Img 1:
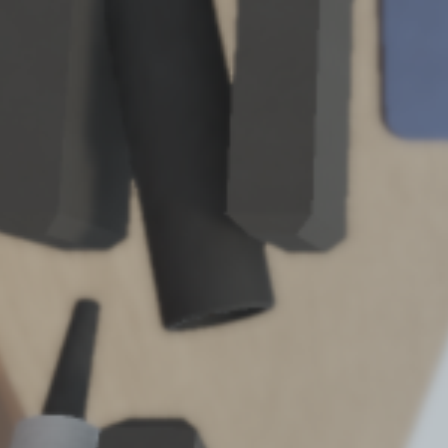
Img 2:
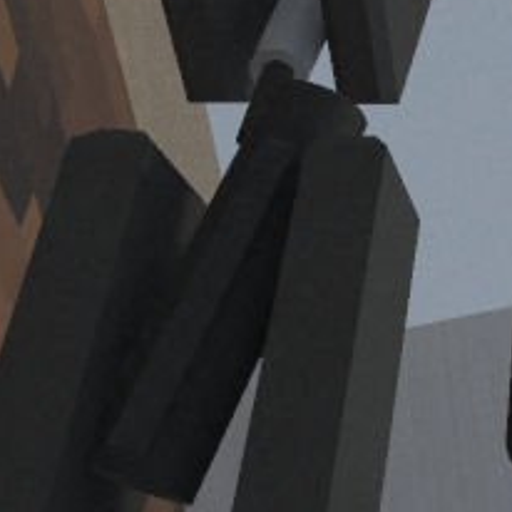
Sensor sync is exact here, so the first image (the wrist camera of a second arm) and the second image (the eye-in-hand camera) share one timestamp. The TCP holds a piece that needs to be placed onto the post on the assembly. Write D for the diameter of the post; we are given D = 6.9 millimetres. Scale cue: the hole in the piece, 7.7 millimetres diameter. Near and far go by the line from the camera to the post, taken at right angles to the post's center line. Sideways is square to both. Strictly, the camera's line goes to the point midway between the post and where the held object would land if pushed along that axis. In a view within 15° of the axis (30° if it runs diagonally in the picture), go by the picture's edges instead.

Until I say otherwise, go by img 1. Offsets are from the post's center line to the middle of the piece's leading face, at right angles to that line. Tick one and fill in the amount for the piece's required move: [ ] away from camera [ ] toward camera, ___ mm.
Toward camera, 4 mm
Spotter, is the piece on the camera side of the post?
No
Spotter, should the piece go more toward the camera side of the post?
Yes
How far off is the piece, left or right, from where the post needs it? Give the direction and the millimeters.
10 mm right
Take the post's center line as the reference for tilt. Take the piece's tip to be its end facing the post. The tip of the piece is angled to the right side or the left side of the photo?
It is angled to the right side.
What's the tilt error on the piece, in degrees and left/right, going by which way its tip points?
20° right
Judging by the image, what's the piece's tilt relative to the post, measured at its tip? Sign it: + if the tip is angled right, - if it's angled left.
20°
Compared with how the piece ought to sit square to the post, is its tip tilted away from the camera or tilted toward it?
Away from the camera
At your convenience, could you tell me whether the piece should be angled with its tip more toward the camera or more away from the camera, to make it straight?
Toward
